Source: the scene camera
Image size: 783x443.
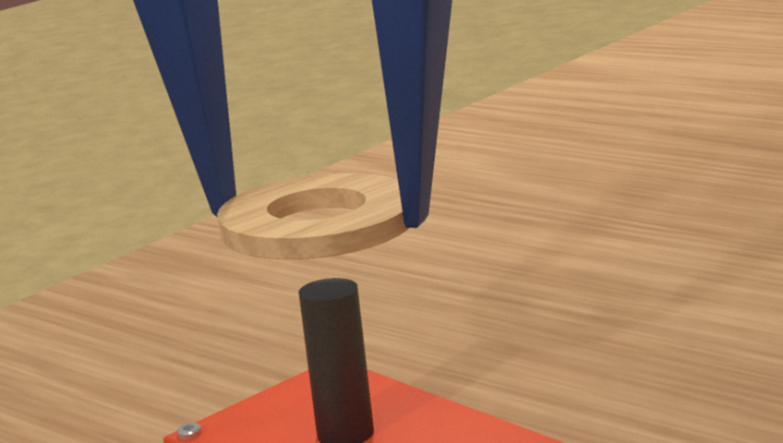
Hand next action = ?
It's lined up and straight, so slide it straight on.
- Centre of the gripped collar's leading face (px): [318, 224]
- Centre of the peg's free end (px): [328, 289]
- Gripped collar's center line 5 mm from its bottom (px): [316, 206]
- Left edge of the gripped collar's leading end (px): [220, 235]
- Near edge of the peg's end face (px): [329, 300]
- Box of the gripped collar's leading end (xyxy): [220, 192, 416, 259]
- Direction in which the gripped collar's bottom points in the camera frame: [0.09, 0.94, 0.32]
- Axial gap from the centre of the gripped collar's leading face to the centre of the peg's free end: 18.9 mm
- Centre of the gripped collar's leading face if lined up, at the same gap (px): [320, 222]
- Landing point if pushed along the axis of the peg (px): [326, 290]
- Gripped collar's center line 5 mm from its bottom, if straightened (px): [316, 206]
